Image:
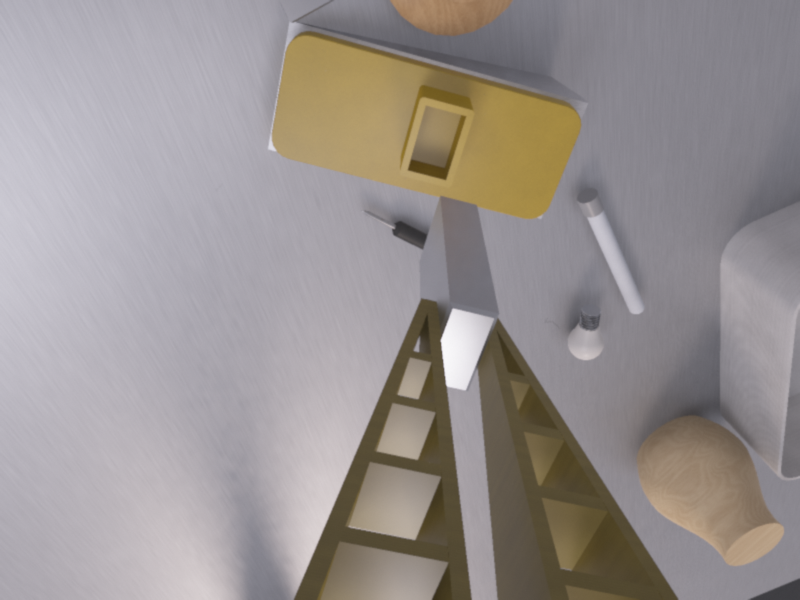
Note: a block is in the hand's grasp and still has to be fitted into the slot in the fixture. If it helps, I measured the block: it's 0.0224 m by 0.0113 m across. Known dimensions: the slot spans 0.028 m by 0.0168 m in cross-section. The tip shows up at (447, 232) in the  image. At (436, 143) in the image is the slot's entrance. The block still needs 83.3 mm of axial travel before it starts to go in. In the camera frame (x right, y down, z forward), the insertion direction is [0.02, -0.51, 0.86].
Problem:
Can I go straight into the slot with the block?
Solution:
Yes. It's lined up and straight, so push it straight in.

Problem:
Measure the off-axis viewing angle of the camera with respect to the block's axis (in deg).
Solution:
25.4 degrees

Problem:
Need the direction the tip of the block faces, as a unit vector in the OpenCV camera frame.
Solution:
[0.02, -0.51, 0.86]

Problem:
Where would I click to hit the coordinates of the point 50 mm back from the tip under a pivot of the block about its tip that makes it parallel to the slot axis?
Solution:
(456, 321)

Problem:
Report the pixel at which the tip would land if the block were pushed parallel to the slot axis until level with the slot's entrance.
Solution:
(438, 144)

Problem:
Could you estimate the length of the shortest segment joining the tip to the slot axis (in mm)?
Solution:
1.0 mm
